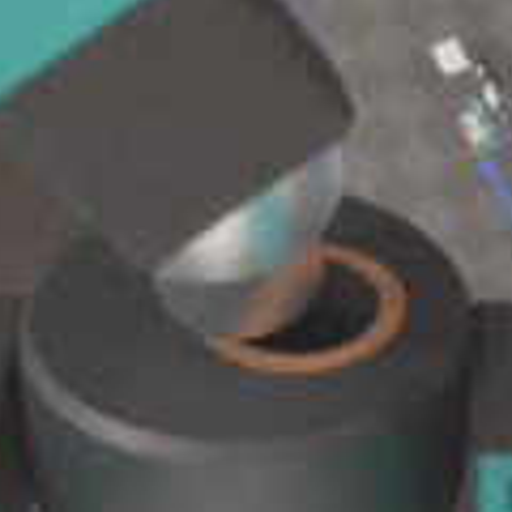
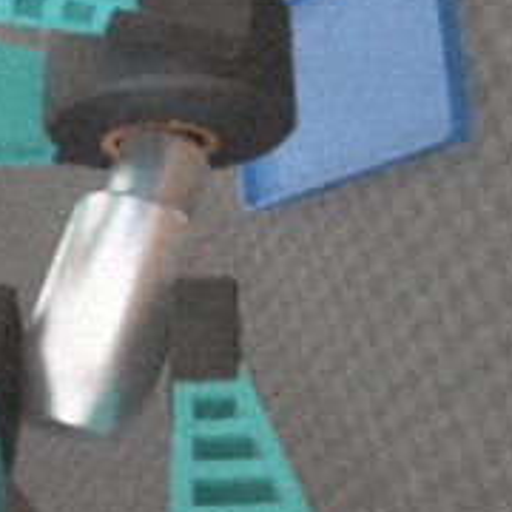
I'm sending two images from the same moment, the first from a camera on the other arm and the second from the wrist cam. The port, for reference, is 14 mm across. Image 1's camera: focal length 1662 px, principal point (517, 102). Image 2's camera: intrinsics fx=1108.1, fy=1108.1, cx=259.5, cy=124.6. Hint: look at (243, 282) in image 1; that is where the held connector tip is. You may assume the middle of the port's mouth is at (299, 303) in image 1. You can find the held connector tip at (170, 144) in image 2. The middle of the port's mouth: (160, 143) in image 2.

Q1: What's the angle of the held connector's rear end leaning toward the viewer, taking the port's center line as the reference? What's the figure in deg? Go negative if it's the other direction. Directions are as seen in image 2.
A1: 8
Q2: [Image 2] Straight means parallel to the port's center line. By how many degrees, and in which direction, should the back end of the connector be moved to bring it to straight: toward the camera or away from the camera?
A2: 8°, away from the camera
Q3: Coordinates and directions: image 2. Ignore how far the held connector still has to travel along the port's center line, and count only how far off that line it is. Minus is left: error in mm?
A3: 1 mm
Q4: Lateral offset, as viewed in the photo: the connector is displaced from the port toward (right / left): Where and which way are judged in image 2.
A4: Right
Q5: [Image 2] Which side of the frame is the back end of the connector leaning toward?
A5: Left
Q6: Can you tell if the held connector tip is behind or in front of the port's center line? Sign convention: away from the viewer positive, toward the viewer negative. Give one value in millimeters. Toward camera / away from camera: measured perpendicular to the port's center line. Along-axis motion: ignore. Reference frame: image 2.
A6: -4
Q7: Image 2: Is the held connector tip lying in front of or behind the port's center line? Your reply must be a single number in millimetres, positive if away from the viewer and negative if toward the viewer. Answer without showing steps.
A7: -4
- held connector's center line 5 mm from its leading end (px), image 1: (236, 248)
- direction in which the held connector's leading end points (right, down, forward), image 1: [-0.01, 0.64, 0.77]
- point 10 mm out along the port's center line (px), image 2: (161, 206)
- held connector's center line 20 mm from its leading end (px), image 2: (126, 264)
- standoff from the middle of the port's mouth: 2 mm
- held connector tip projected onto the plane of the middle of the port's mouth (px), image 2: (169, 133)
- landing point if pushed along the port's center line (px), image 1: (243, 299)
